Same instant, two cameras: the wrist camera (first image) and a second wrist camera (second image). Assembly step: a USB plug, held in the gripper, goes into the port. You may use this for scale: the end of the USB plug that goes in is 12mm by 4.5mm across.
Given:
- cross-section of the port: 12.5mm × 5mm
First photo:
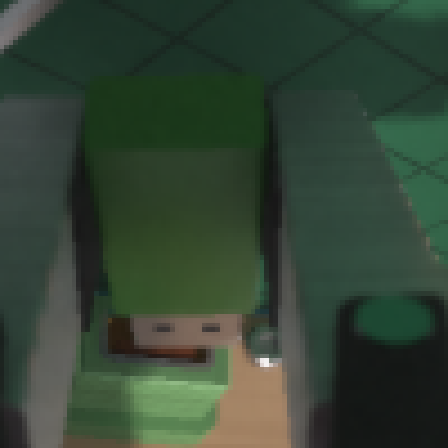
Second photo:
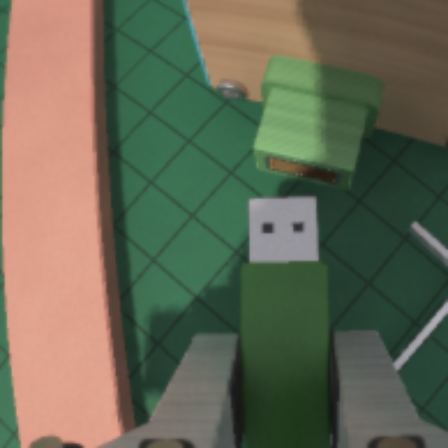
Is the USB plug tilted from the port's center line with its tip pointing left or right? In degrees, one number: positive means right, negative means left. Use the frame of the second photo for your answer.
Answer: -16

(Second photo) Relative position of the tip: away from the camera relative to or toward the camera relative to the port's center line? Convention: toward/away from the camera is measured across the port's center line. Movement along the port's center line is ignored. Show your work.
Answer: The second photo: tip at [282, 200], port at [302, 170]
The first photo: tip at [188, 329], port at [157, 339]
Let g be the gap along the axis, d the offset away from the second photo's camera, and s the offset to the right in the second photo
s ≈ -2.1 mm
In the second photo it looks 6.3 mm out along the axis: 0.93 g + 0.37 d = 6.3
In the first photo it looks 2.8 mm out along the axis: 0.42 g + 0.84 d - 0.35 s = 2.8
Solving: g = 7.2 mm, d = -1.2 mm
Final answer: Toward

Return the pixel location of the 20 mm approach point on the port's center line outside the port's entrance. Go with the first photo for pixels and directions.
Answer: [200, 271]

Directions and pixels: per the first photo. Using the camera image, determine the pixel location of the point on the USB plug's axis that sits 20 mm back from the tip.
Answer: [183, 250]

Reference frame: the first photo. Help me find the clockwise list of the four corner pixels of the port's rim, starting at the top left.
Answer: [108, 315], [207, 326], [207, 363], [106, 353]

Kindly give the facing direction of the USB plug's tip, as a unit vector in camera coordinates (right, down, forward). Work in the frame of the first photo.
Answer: [0.07, 0.59, 0.80]

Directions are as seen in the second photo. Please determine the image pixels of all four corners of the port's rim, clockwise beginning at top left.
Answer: [269, 157], [336, 173], [334, 182], [270, 167]

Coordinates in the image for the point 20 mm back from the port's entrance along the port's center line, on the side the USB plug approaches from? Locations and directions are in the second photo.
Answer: [275, 271]

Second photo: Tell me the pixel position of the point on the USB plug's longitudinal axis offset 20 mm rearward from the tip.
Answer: [285, 310]

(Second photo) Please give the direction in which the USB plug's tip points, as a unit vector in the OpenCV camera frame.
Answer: [-0.02, -1.00, 0.08]

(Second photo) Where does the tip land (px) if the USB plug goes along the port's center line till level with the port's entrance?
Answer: [292, 165]

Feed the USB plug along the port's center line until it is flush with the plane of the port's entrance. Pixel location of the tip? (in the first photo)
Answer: [173, 351]
